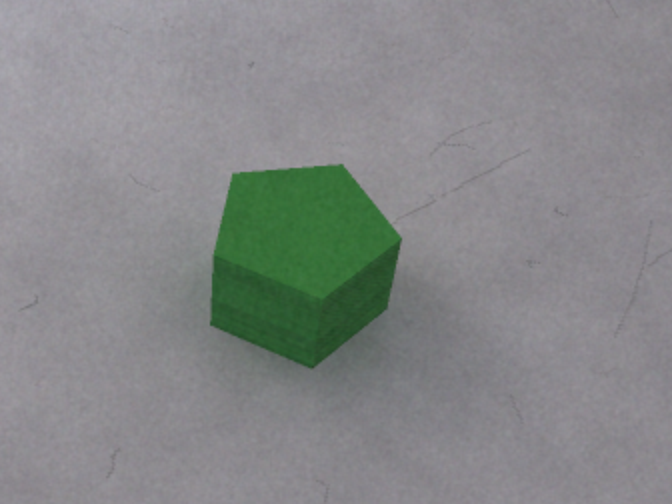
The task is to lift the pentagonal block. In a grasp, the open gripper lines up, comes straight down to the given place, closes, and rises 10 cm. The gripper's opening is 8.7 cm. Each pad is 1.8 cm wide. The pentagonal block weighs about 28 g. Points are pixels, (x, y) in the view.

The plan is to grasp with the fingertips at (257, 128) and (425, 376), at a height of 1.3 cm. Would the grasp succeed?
Yes
